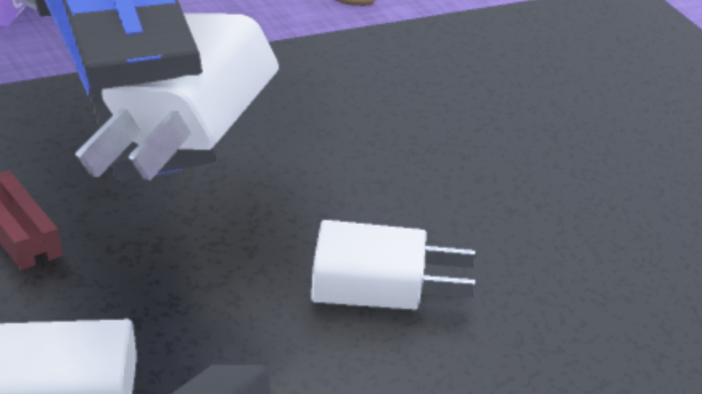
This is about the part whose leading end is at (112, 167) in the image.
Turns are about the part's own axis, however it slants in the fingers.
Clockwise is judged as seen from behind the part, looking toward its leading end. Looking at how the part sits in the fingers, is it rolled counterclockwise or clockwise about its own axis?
clockwise
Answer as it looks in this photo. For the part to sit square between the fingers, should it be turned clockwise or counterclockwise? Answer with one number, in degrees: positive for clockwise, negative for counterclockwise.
+22
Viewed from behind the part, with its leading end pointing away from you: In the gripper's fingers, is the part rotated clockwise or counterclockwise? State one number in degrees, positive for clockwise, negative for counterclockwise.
+22
